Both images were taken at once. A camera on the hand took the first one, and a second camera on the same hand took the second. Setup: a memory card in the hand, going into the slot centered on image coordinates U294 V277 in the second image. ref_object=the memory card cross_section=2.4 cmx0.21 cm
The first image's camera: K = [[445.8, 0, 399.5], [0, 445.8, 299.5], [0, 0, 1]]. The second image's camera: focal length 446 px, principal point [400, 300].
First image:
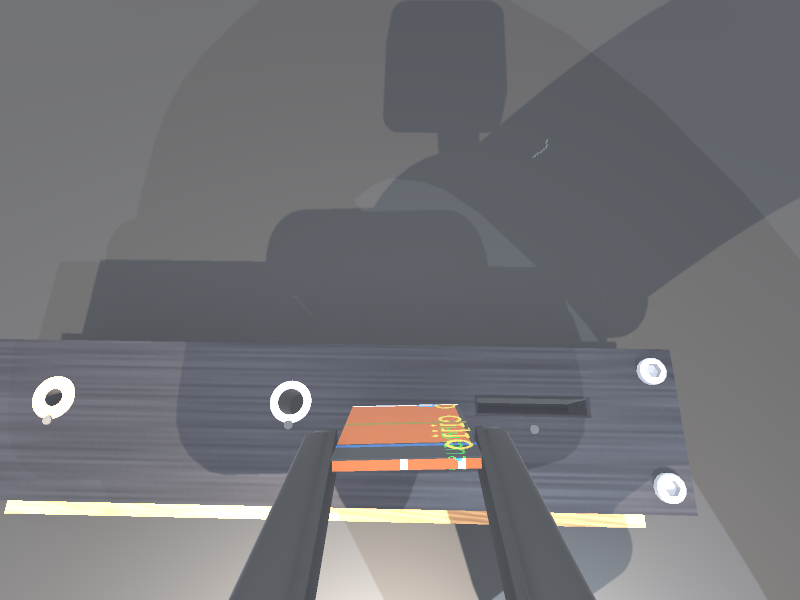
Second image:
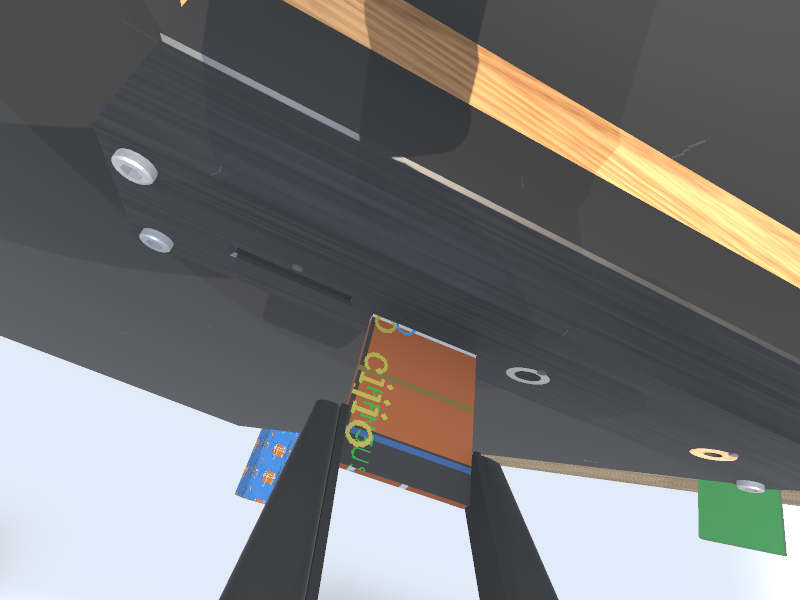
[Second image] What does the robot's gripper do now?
Tilt the memory card's back end 2° to the left and 20° further from the camera, pivoting on its leading end. Twist it 2° clockwise, as seen from its back end. Move the memory card 29 mm to the left and 3 mm nearer to the camera. Then push it straight in.
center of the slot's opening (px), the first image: [532, 406]
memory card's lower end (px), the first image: [405, 409]
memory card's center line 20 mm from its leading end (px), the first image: [406, 438]
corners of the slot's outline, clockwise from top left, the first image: [477, 397], [586, 399], [588, 414], [478, 412]
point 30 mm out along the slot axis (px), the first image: [580, 390]
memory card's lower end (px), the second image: [423, 336]
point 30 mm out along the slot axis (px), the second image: [229, 421]
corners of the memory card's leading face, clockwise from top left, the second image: [373, 312], [476, 354], [471, 359], [370, 318]
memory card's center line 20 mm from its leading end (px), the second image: [411, 420]
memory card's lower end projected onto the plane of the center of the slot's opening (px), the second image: [425, 330]
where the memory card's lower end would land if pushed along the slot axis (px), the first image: [405, 409]
